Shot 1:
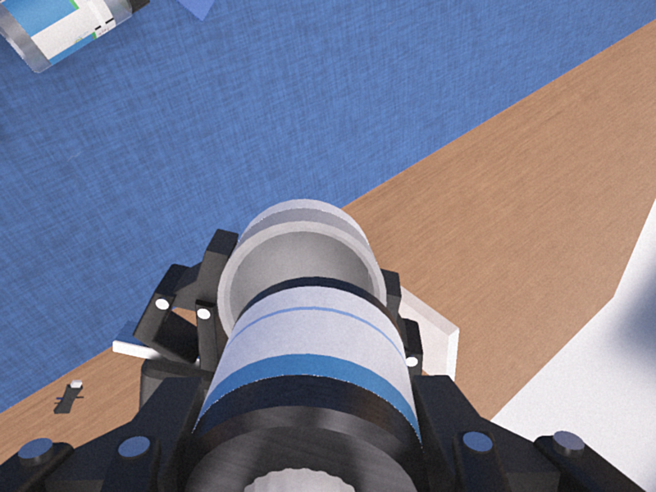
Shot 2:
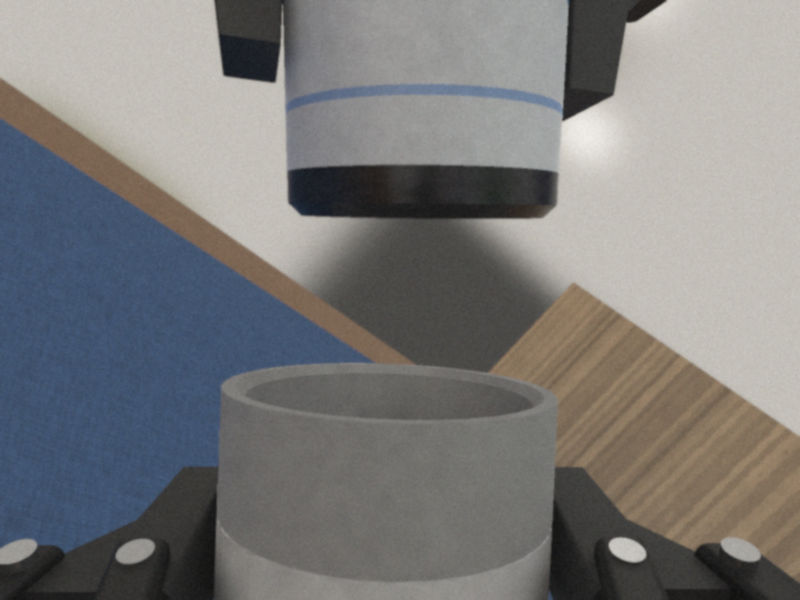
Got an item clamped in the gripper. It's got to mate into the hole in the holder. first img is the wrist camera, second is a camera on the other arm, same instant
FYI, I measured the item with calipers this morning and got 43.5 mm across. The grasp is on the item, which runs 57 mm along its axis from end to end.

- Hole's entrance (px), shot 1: [302, 303]
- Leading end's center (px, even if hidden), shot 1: [316, 347]
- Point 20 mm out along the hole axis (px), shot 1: [301, 332]
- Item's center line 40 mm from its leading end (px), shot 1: [304, 485]
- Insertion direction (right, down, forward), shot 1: [-0.04, -0.29, 0.96]
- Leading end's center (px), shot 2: [421, 216]
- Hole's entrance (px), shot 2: [390, 385]
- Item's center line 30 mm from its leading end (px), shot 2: [423, 24]
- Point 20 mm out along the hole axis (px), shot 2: [395, 264]
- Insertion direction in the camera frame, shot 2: [-0.04, 1.00, 0.02]
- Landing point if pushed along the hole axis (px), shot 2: [413, 384]
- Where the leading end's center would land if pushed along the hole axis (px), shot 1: [315, 302]
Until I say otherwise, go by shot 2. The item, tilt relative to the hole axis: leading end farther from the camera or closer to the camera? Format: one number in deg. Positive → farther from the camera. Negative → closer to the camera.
9
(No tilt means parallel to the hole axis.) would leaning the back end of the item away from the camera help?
yes
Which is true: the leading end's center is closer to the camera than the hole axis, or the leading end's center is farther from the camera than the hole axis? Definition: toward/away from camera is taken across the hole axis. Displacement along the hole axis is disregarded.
Farther
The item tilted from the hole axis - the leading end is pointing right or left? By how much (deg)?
Right, 2°
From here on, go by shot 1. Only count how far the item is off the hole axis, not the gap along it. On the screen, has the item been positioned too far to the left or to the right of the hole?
It has been positioned too far to the right.
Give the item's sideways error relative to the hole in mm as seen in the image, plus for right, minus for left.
+4.1 mm
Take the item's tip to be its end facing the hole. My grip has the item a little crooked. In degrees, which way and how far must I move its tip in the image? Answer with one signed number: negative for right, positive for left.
4°
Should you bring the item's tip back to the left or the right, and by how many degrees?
The left, 4°
